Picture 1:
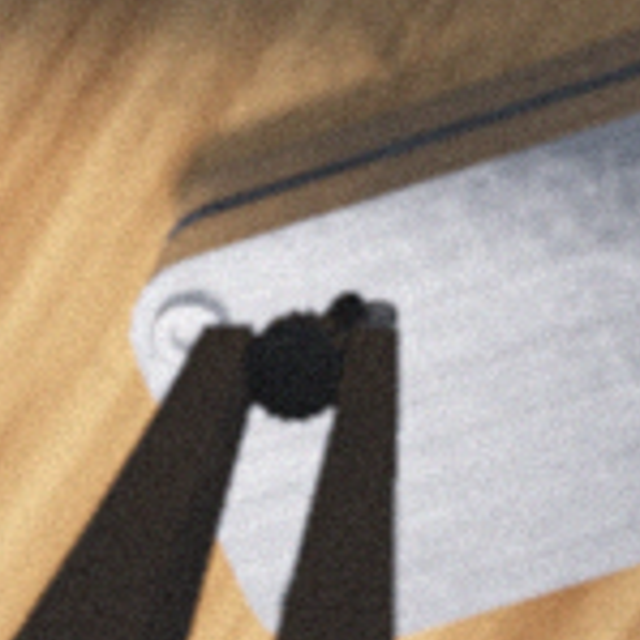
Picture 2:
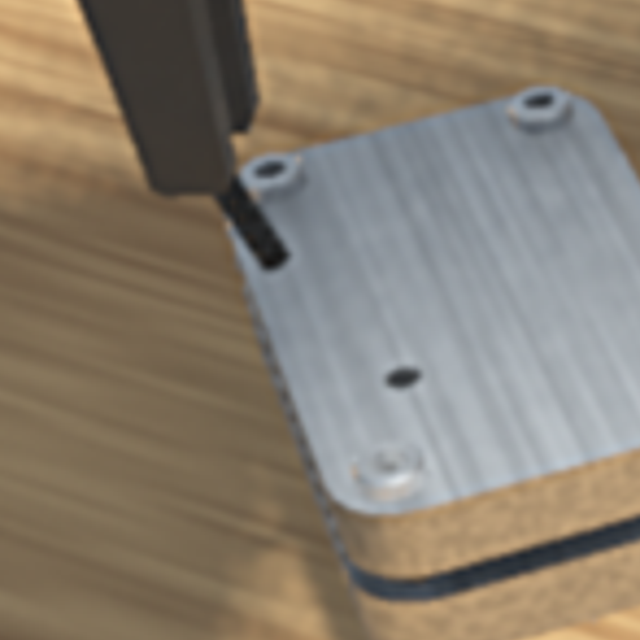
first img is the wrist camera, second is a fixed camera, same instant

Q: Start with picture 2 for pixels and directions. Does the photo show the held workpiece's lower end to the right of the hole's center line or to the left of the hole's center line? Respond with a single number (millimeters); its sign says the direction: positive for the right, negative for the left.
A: -8.3
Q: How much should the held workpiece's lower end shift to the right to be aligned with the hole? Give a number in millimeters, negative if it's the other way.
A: 8.3
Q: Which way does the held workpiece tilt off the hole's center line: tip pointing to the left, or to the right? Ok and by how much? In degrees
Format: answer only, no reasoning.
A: Right, 16.8°
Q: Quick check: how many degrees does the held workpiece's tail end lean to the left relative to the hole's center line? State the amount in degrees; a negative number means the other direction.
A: 16.8
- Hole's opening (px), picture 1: (379, 316)
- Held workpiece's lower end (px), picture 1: (350, 308)
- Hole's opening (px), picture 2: (403, 377)
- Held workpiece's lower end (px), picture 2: (276, 261)
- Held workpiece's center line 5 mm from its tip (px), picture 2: (248, 220)
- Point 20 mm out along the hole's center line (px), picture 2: (359, 192)
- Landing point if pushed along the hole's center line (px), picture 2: (308, 387)
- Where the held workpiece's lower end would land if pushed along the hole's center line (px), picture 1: (371, 221)
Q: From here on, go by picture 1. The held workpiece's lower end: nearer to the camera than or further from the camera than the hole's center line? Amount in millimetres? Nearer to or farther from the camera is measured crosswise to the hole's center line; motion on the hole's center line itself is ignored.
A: Nearer, 8.2 mm
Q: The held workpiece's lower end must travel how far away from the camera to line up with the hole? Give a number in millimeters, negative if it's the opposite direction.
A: 8.2
